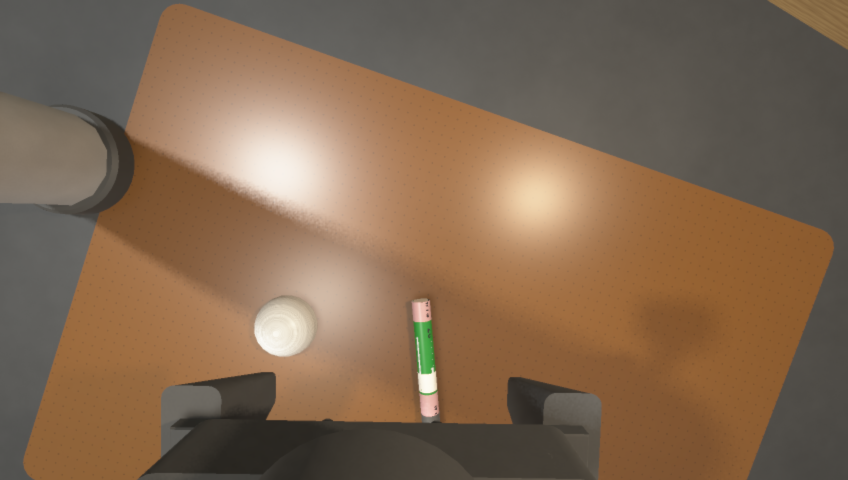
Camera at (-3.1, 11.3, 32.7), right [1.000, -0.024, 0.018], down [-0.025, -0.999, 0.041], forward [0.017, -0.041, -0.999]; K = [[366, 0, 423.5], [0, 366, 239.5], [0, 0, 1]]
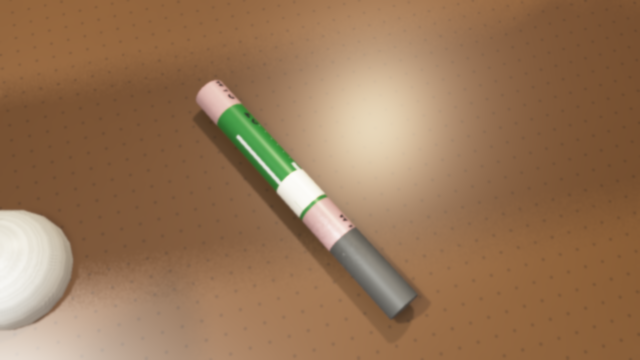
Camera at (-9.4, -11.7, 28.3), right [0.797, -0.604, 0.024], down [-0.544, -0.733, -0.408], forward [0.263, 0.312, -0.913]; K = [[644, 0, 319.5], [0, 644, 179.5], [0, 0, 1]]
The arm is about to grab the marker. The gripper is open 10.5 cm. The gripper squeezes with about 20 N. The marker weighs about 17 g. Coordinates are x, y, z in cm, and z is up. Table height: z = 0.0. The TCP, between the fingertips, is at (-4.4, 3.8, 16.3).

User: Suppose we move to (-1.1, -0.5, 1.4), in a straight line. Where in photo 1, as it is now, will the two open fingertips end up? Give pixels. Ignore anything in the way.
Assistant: (383, 358) and (503, 361)

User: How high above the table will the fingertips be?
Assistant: 1.4 cm

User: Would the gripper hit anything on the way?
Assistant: No.
